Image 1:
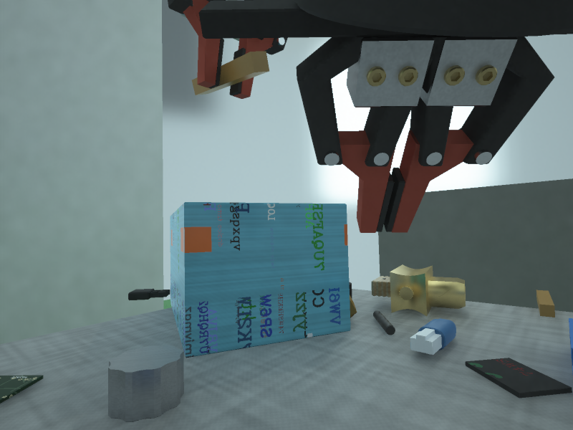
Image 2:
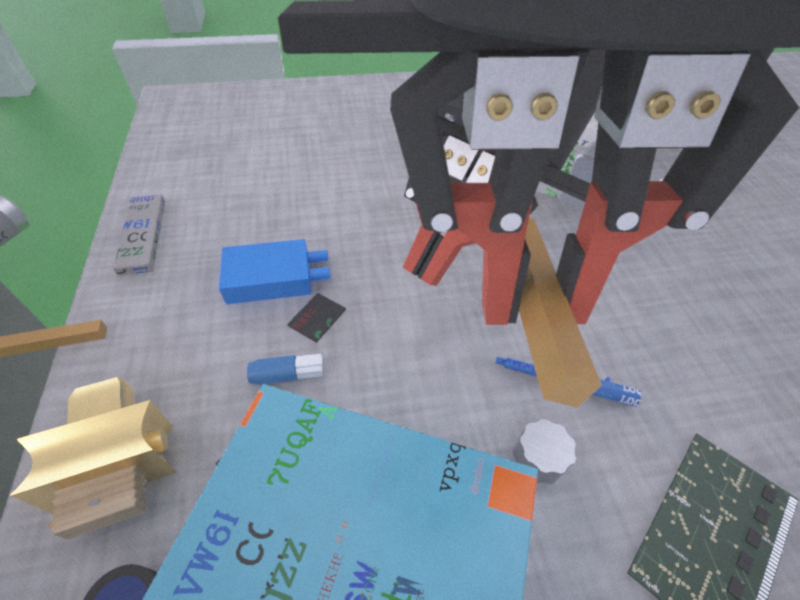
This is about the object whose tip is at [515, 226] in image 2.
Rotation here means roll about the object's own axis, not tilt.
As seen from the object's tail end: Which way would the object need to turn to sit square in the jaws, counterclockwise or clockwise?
Counterclockwise
